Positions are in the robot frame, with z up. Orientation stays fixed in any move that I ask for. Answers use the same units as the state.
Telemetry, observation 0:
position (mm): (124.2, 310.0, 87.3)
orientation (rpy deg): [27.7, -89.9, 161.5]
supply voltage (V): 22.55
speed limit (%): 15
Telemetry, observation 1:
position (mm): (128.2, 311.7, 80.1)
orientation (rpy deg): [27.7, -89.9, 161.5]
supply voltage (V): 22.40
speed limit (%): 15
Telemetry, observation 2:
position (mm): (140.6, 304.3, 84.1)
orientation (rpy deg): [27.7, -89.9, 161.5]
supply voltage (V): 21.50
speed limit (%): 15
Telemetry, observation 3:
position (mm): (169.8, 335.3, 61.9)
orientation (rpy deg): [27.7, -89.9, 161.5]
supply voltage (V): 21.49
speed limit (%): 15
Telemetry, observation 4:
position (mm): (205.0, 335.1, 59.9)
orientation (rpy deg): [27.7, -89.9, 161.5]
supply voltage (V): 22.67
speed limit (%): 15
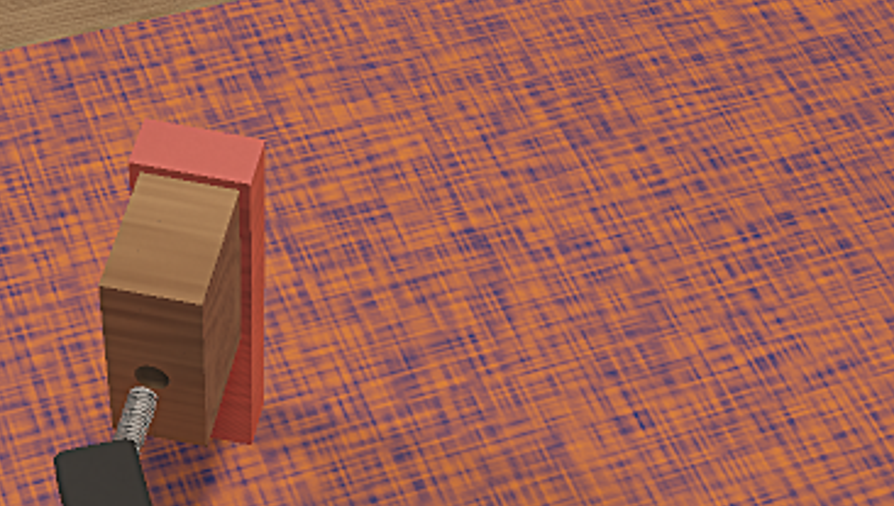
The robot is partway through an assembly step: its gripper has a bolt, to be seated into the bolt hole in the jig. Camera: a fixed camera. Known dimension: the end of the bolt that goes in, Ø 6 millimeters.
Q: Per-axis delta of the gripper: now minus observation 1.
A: (76.8, 23.4, -20.2)
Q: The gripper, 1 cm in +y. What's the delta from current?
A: (0.0, 10.0, 0.0)
